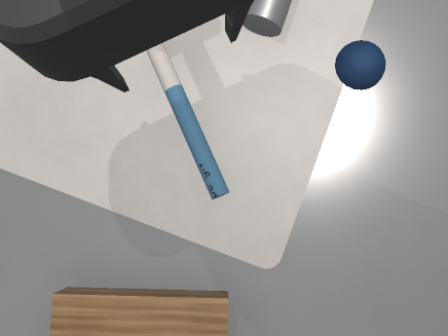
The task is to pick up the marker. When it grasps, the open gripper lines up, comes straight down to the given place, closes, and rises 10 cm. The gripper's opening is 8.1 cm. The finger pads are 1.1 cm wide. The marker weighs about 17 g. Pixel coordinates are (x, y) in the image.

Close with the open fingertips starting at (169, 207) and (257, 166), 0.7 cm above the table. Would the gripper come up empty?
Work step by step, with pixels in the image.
Way in: clear.
The fingers overlap it by 0.9 cm from their tips.
Width at the pads: 1.5 cm
Once gripped, the pads press on it head-on.
Weight: about 17 g
Center of mass: (187, 120), 6.1 cm horizontally from the middle of where it's gripped
The pads can hold that.
Answer: No.
